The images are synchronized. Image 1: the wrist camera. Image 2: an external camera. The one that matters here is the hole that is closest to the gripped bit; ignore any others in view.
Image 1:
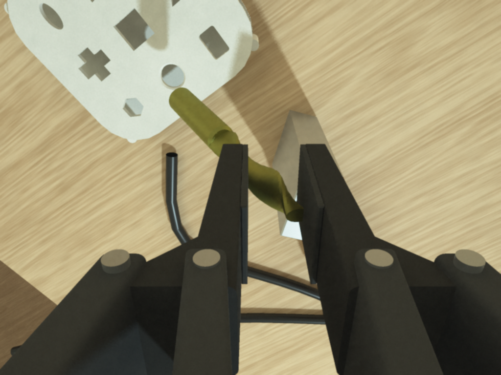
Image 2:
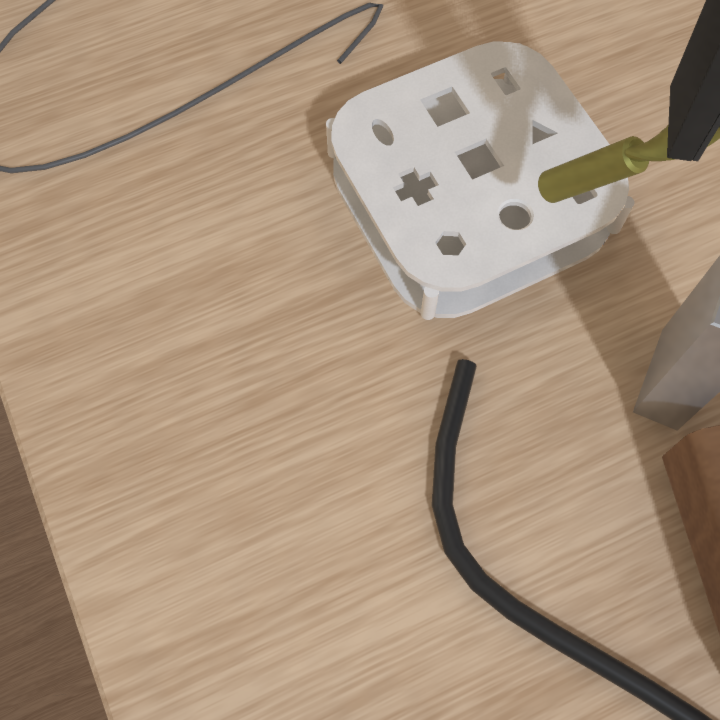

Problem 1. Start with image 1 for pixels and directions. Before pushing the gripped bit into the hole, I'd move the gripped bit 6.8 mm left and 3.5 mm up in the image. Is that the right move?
Not yet. Swing the gripped bit's rear end 31.6° left and 9.5° up in the image, pivoting on its leading end. Then make that move, and guide it straight in.
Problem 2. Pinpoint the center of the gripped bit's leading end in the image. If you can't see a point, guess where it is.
[179, 98]
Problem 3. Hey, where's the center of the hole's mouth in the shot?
[172, 76]
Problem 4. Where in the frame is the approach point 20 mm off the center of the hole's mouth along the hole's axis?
[163, 87]
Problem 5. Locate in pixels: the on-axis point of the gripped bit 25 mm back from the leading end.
[207, 125]
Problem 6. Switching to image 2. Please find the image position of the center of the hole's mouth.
[515, 214]
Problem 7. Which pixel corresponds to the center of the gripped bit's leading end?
[548, 187]
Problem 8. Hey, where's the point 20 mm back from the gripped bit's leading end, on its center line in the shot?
[595, 169]
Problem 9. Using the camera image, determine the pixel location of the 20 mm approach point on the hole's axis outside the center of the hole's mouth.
[525, 180]
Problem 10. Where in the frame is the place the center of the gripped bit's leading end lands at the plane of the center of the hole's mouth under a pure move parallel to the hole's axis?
[534, 226]
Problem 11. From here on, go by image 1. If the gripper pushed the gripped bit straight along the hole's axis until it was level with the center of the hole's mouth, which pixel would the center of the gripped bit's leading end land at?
[187, 84]
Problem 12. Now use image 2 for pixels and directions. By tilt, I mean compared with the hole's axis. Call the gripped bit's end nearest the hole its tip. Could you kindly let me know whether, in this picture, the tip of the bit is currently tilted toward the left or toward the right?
The tip is tilted toward the left.
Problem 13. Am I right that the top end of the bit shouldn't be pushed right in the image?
Yes
